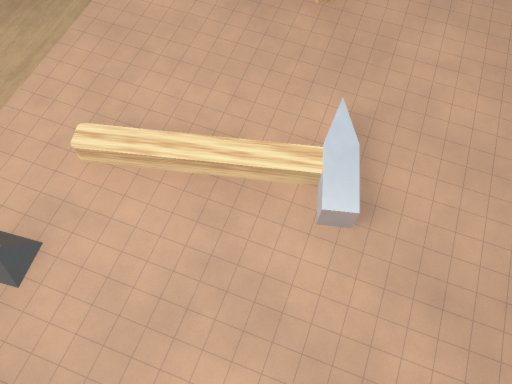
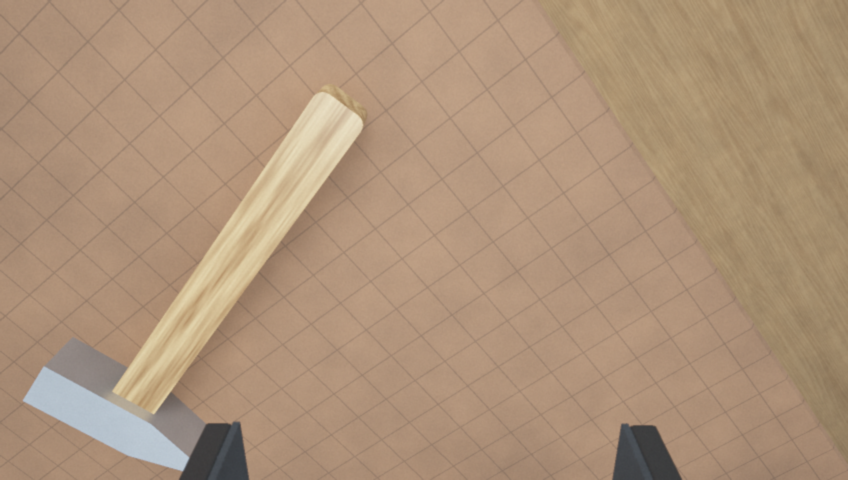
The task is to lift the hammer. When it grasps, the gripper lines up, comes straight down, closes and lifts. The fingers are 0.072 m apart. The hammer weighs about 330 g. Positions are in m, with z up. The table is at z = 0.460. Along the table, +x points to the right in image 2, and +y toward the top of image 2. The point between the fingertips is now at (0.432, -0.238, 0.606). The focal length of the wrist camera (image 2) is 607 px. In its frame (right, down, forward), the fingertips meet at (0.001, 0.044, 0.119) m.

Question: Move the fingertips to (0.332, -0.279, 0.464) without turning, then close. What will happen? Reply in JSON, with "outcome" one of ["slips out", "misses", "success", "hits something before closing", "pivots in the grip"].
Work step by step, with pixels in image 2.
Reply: Open fingertips: (121, 293) and (285, 293)
Their height above the table: 0.004 m
Way in: clear.
The fingers overlap it by 0.014 m from their tips.
Width at the pads: 0.039 m
Once gripped, the pads press on it head-on.
Weight: about 330 g
Center of mass: (132, 392), 0.063 m horizontally from the middle of where it's gripped
The pads can hold that.
Answer: {"outcome": "success"}
